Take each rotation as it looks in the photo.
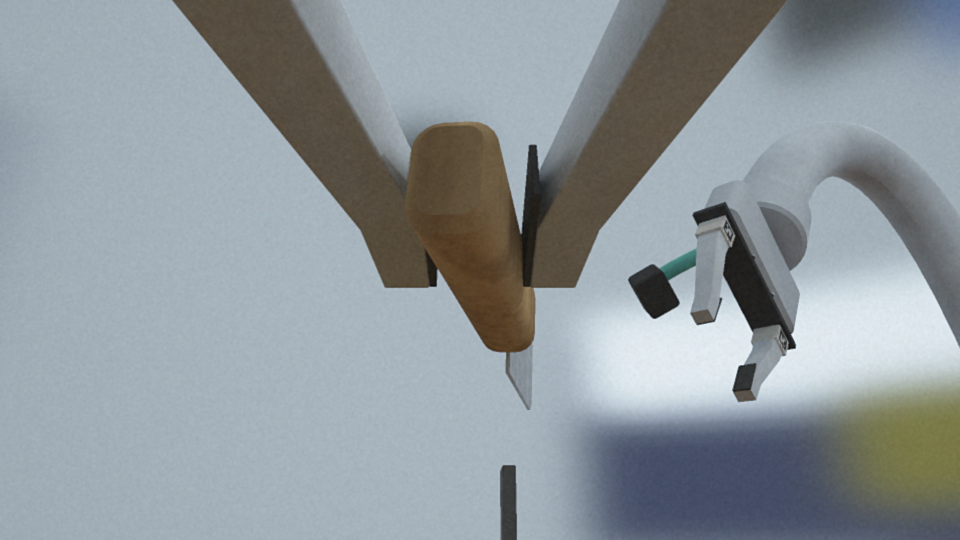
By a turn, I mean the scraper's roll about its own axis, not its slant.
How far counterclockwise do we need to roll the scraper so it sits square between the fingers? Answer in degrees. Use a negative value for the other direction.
+3

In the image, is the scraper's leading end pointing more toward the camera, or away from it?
Away
